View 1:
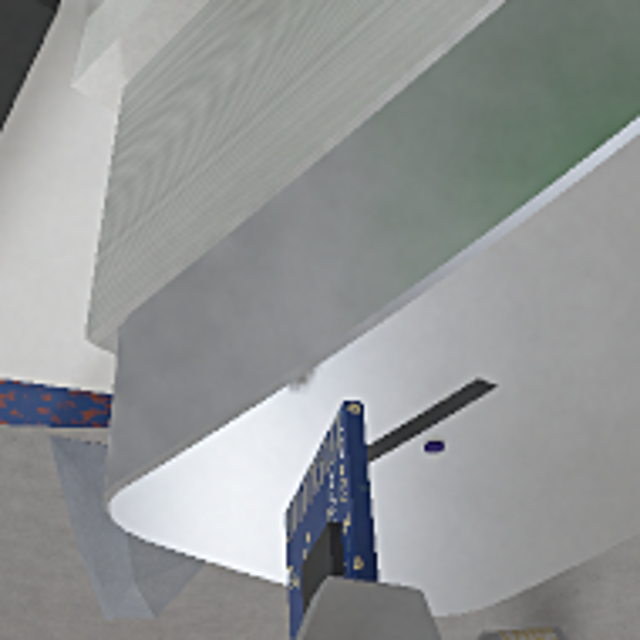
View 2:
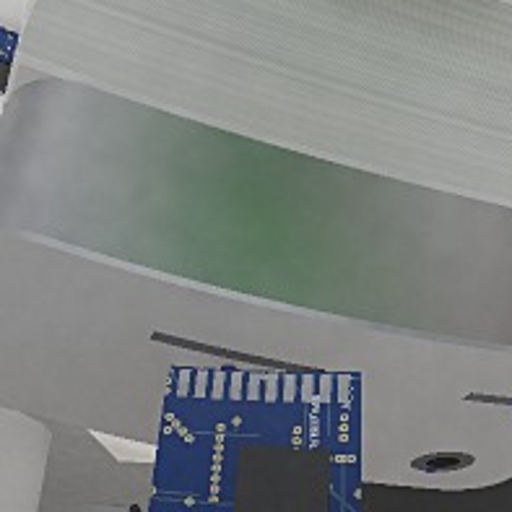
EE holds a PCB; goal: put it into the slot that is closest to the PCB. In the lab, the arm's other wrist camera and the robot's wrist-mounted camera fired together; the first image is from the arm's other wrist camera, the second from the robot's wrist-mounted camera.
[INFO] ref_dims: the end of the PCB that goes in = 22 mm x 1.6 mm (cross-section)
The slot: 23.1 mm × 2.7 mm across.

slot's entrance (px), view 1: (403, 433)
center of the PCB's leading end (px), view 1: (320, 460)
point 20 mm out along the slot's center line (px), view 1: (425, 617)
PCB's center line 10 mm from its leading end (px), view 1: (326, 559)
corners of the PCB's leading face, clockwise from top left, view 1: (343, 398), (362, 400), (301, 512), (284, 511)
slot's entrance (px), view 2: (238, 356)
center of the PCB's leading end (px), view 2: (264, 372)
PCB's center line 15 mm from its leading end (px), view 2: (255, 493)
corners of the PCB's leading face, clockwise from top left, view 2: (169, 364), (361, 371), (361, 376), (171, 370)
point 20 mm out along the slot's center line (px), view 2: (226, 499)
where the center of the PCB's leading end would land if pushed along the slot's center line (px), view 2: (268, 322)
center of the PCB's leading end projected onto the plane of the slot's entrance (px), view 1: (317, 398)

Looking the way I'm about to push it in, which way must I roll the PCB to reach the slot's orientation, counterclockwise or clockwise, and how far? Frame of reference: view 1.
Clockwise, 25.7°.

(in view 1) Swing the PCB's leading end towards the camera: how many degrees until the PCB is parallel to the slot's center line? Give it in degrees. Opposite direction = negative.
-0.8

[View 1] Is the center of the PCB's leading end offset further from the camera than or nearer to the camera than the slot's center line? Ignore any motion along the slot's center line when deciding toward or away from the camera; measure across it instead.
nearer

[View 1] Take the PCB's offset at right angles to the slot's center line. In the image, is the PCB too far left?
Yes

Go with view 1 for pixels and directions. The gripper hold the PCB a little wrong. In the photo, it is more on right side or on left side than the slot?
Left side

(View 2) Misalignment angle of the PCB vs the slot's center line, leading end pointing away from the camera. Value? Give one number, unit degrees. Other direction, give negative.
-0.5

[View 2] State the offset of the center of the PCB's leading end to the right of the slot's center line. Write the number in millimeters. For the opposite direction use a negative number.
3.3

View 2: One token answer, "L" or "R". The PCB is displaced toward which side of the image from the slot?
R
